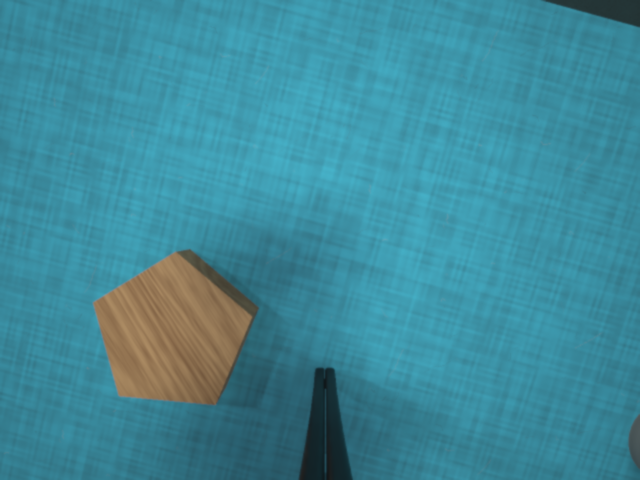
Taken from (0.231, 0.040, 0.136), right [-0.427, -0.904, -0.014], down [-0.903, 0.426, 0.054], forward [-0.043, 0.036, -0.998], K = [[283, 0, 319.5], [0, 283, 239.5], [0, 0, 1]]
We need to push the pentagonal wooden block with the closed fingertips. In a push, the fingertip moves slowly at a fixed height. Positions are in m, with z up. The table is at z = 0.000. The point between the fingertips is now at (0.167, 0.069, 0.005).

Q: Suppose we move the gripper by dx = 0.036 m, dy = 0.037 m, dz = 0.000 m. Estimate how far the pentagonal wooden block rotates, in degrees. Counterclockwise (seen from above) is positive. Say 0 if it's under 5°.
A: 0
